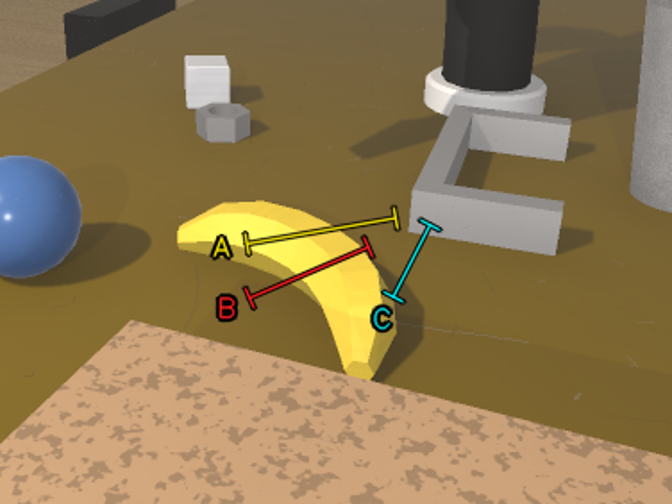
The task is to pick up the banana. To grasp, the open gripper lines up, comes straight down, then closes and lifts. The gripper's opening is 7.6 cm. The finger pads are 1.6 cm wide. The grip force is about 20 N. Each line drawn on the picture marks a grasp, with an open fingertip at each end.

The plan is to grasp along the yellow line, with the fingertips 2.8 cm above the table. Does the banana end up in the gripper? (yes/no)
no
